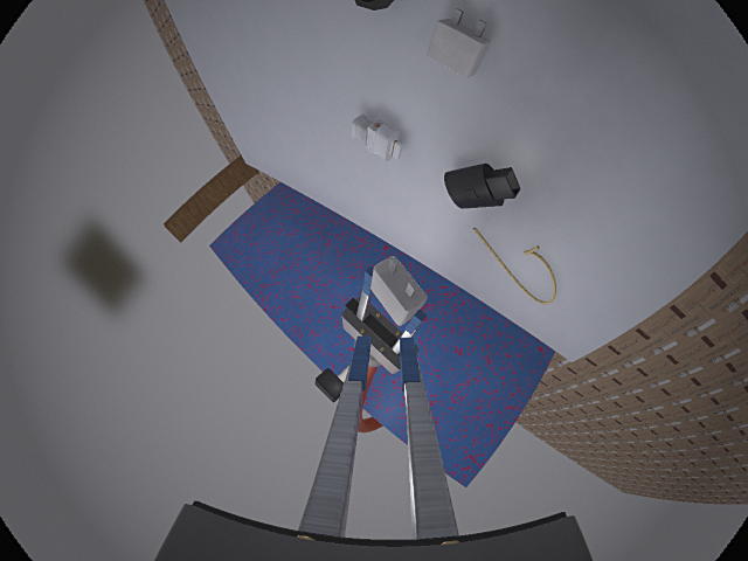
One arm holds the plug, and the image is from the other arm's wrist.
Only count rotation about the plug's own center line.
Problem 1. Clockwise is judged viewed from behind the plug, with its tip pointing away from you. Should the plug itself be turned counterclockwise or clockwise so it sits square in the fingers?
Clockwise
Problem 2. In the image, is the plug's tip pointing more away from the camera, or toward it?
Toward
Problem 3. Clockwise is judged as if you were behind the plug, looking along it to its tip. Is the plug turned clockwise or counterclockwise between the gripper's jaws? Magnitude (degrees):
Counterclockwise, 11.7°
